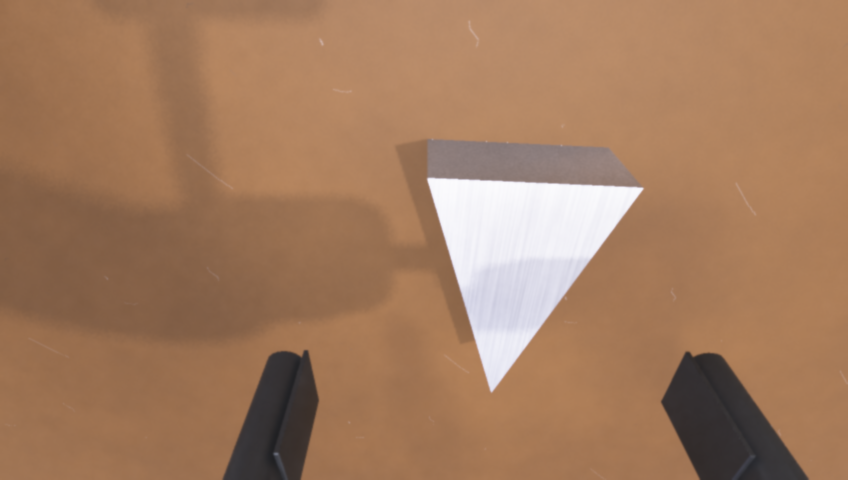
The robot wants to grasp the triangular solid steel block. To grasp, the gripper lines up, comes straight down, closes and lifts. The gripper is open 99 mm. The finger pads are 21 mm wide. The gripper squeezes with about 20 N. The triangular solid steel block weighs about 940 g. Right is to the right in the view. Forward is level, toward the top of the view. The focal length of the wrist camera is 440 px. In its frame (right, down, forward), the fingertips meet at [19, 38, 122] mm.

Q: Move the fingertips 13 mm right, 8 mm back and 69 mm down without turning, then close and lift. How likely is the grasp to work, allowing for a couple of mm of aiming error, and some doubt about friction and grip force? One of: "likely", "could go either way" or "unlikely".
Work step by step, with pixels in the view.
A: Open fingertips: [383, 252] and [621, 253]
Their height above the table: 10 mm
Way in: clear.
The fingers overlap it by 23 mm from their tips.
Width at the pads: 47 mm
Once gripped, the pads press on it about 20° from head-on.
Weight: about 940 g
Center of mass: [510, 244], 8 mm horizontally from the middle of where it's gripped
The pads can hold that.
Answer: likely

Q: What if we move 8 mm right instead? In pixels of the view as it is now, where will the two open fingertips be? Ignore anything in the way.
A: [343, 376] and [701, 377]

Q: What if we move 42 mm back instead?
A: [332, 457] and [631, 459]
